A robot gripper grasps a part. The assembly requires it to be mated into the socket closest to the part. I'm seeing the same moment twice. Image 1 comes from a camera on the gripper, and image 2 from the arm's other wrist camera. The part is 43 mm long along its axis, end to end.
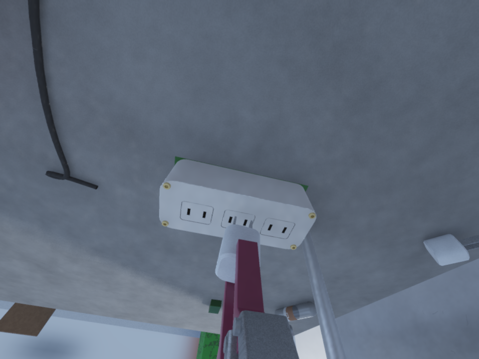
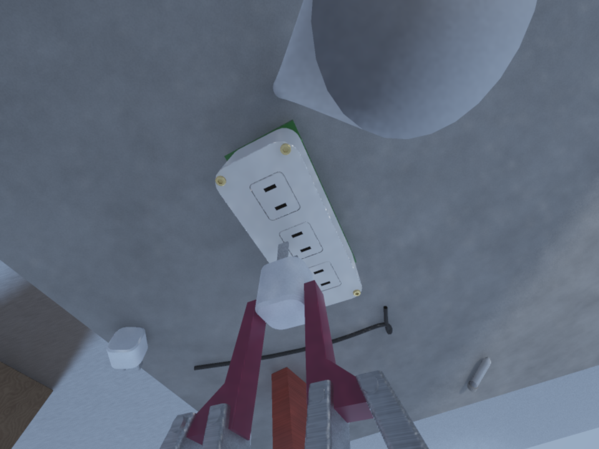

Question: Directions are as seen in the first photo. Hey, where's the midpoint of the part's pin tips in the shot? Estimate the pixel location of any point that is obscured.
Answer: (242, 221)

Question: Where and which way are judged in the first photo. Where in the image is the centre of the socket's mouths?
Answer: (237, 221)

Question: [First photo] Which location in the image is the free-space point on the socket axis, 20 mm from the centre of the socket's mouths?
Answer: (237, 240)

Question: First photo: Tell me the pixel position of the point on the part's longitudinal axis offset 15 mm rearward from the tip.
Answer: (241, 235)

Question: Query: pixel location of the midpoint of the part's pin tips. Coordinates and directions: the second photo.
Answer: (288, 250)

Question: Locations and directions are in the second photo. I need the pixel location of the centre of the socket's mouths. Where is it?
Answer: (301, 242)

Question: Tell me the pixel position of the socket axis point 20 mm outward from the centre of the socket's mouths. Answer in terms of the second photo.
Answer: (301, 263)

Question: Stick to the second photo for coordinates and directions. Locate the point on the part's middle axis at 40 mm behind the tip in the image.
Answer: (286, 308)

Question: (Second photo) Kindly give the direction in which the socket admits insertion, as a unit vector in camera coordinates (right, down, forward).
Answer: [0.00, -0.53, 0.85]

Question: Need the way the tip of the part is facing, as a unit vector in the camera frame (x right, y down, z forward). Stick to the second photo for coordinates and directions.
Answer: [-0.01, -0.61, 0.79]

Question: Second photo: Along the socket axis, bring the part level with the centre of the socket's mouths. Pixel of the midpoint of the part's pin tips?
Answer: (288, 243)

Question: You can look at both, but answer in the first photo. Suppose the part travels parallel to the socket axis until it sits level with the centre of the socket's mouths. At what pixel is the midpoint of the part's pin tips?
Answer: (242, 215)

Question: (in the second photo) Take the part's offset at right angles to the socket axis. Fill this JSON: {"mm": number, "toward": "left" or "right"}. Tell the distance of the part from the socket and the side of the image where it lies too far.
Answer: {"mm": 7.9, "toward": "left"}

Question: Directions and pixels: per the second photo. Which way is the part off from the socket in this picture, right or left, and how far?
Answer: Left, 7.9 mm

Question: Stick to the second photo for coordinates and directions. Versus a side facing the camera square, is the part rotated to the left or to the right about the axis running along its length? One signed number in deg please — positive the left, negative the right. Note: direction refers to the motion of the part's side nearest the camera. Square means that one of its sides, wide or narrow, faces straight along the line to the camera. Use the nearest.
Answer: +29

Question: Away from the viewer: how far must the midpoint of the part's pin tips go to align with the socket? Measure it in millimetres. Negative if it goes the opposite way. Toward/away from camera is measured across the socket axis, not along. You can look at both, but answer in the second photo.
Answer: -1.3

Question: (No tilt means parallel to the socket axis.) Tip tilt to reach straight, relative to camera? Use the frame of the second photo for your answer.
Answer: 5° away from the camera.

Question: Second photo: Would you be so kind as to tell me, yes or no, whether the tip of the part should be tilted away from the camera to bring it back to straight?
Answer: Yes

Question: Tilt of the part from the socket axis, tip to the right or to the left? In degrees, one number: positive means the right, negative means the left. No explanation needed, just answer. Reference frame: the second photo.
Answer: -1

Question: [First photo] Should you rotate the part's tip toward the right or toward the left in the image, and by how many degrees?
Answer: Toward the left, 4°

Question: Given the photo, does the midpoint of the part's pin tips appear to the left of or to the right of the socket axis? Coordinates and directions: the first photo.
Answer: right

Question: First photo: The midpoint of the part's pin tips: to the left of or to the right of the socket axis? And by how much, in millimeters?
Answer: right, 4.1 mm

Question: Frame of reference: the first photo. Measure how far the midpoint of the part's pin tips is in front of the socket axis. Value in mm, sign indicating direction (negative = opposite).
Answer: +7.0

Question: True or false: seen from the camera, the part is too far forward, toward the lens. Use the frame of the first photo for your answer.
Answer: True
